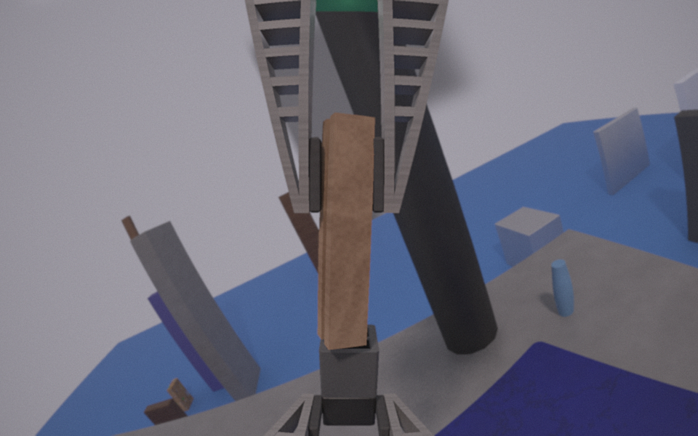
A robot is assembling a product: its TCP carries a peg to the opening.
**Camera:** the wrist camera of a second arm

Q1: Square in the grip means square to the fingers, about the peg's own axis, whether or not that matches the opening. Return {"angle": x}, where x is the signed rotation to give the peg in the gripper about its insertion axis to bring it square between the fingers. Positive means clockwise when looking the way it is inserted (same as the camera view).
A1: {"angle": 21}
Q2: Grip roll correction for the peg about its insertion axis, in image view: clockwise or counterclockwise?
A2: clockwise
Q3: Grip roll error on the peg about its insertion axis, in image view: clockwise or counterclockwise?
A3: counterclockwise
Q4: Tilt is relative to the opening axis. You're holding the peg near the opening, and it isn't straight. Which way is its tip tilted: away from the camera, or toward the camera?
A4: toward
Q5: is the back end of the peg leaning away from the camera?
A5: yes
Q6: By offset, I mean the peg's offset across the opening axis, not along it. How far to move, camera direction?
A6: 6 mm away from the camera.
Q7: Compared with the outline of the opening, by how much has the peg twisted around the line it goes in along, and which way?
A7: Anticlockwise, 21°.
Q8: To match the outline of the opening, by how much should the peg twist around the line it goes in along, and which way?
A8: Clockwise, 21°.
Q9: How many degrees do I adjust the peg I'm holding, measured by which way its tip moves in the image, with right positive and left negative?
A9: 2°
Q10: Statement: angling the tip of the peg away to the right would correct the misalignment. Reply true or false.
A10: true
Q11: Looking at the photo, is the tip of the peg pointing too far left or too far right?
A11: It's pointing too far left.
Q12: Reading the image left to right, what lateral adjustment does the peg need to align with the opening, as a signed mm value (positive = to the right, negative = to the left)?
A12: +2 mm
